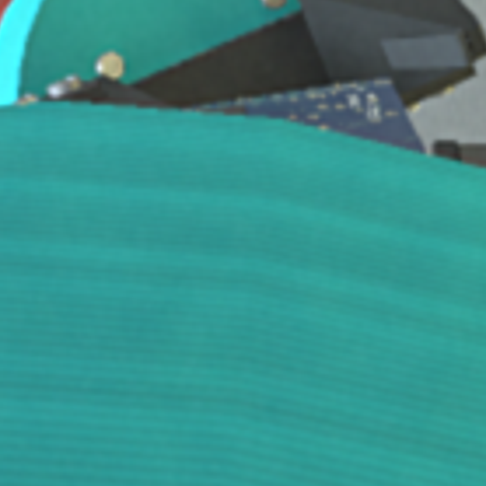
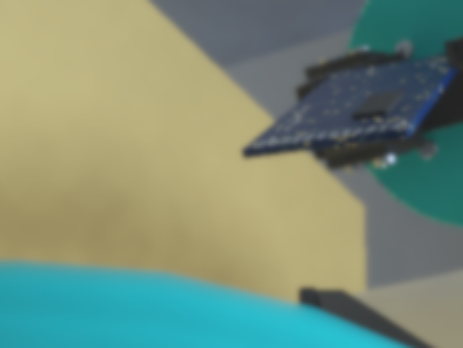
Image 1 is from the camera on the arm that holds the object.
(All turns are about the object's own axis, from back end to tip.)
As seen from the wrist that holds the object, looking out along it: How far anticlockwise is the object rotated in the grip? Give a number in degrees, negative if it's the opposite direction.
8
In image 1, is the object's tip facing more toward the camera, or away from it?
away
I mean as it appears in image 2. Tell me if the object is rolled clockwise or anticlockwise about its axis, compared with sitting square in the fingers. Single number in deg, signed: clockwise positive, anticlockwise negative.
8
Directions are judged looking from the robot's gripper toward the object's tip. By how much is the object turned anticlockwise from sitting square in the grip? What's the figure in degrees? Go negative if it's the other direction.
8
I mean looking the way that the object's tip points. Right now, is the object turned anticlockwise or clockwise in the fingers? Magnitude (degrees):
anticlockwise, 8 deg
